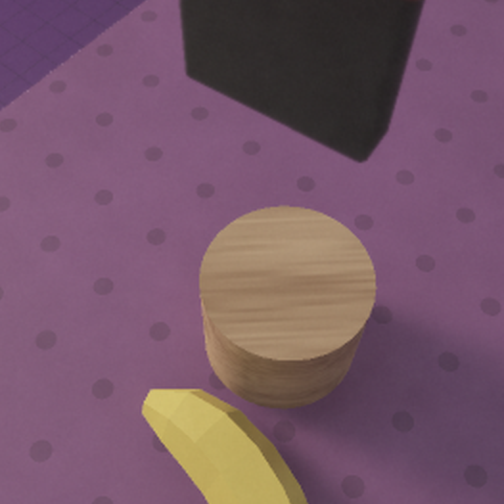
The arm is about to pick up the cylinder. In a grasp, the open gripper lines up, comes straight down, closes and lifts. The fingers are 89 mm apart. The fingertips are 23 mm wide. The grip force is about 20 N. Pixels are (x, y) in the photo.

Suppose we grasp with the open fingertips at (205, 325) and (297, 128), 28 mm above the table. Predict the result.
A finger hits the cylinder on the way in.
